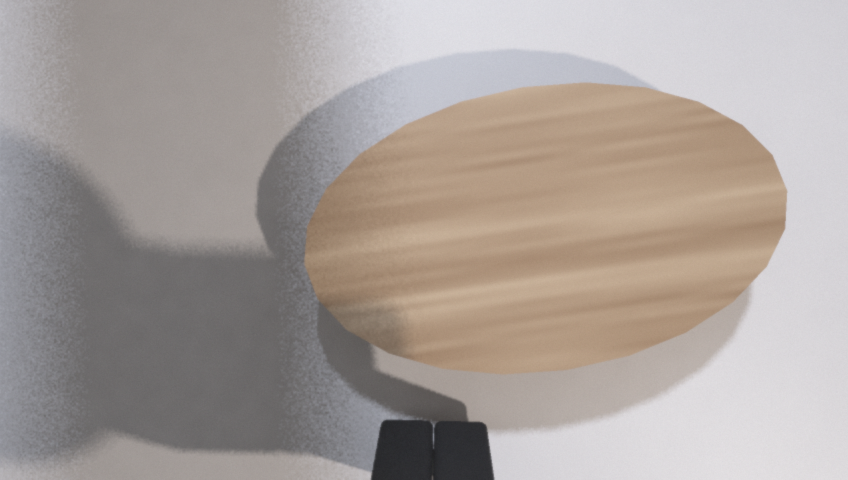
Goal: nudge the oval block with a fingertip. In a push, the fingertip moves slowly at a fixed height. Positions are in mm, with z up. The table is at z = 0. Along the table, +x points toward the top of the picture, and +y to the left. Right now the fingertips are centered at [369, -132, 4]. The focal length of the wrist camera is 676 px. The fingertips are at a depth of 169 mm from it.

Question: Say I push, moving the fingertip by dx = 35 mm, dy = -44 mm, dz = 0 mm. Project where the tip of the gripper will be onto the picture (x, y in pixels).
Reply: [610, 311]

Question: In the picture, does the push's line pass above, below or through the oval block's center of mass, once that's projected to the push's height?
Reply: Below it

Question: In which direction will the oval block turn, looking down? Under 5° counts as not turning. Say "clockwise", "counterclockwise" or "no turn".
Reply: counterclockwise

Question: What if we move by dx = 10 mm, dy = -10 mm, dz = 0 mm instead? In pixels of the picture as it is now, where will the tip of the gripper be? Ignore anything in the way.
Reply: [474, 412]

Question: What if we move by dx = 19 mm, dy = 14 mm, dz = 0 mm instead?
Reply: [378, 376]

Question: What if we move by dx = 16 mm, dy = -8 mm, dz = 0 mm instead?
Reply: [465, 386]
